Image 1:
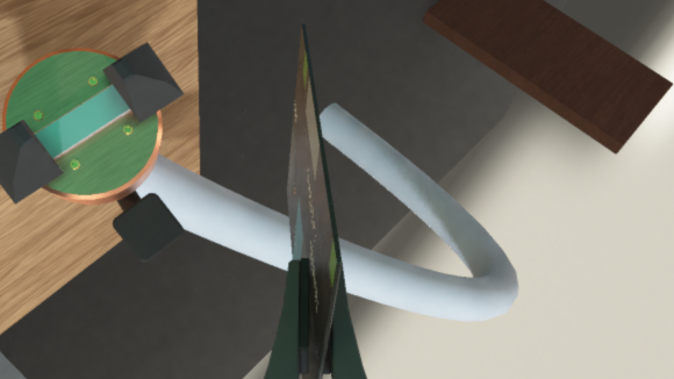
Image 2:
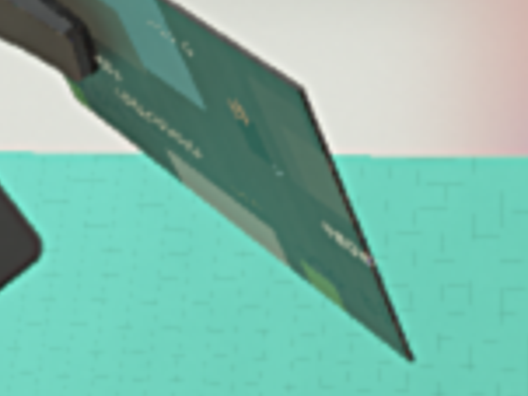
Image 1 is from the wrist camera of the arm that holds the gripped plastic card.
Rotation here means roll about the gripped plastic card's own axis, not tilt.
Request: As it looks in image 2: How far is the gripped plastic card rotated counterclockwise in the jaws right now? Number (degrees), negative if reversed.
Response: 6

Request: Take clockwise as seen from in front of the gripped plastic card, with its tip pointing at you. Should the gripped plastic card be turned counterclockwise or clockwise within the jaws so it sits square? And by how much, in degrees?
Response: 6° clockwise
